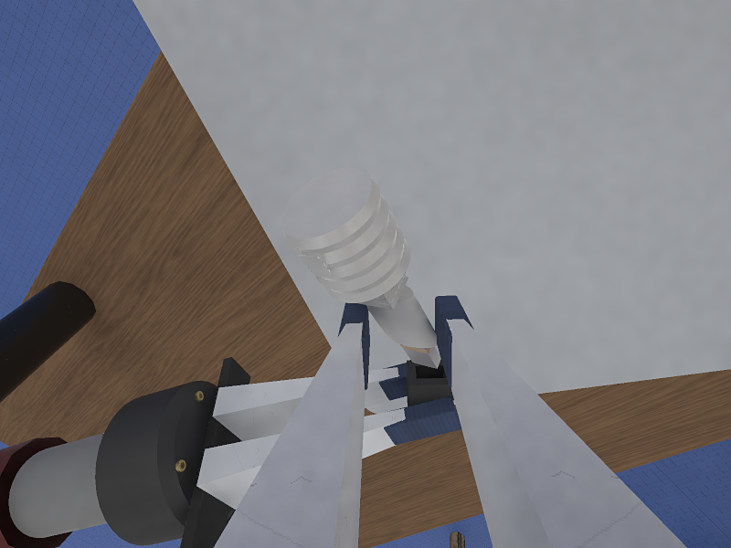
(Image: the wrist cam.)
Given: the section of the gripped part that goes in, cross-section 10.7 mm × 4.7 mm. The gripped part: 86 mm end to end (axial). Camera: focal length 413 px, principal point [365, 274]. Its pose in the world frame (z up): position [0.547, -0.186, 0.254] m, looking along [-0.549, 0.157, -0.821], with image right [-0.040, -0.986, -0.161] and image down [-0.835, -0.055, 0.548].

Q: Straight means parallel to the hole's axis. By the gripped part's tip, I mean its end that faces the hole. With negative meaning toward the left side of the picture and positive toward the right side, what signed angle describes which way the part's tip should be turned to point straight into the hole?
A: -19°
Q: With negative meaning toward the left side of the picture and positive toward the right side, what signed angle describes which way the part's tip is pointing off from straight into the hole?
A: +19°
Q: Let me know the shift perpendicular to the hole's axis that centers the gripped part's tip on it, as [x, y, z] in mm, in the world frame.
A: [0.5, -1.6, -3.1]
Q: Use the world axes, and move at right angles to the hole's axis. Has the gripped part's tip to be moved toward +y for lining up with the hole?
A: no
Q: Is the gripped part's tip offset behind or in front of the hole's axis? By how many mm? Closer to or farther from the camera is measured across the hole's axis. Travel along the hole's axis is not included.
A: in front, 3.2 mm
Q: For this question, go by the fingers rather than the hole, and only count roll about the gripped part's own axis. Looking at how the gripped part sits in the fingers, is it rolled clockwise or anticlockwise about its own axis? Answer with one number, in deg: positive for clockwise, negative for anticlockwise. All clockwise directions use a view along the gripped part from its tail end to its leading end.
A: +27
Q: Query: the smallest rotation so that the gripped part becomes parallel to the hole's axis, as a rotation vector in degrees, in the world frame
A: [3, 8, -19]
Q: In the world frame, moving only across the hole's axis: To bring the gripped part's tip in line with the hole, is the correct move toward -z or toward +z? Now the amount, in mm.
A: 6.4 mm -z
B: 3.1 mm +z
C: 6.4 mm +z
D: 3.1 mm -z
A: D
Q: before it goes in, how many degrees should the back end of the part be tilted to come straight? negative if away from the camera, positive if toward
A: -9°
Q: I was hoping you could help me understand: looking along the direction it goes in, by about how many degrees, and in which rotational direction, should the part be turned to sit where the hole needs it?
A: 28° counterclockwise
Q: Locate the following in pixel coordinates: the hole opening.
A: [430, 371]
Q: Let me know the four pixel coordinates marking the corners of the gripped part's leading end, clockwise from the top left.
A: [417, 353], [441, 358], [437, 368], [413, 362]
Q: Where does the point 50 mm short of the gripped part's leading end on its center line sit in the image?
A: [379, 285]
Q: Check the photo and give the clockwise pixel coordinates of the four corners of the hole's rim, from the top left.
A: [415, 366], [444, 365], [446, 377], [416, 378]
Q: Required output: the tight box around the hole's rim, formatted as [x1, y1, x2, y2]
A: [415, 365, 446, 378]
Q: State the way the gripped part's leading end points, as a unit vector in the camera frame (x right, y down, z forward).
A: [0.40, 0.61, 0.68]
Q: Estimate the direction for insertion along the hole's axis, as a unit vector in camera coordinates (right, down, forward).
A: [0.07, 0.73, 0.68]
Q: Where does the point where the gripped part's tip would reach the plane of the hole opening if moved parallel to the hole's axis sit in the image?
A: [426, 378]
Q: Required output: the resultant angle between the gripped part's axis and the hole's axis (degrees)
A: 21°
